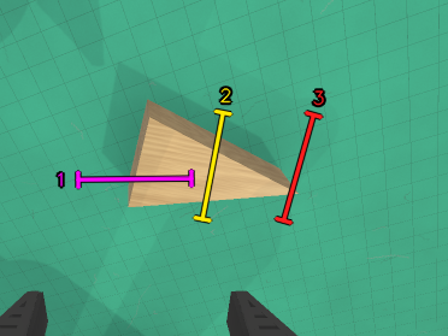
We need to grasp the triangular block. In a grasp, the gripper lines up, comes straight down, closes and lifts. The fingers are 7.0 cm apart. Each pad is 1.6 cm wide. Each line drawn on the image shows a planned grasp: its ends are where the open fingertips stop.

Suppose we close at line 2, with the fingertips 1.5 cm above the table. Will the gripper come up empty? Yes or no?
No
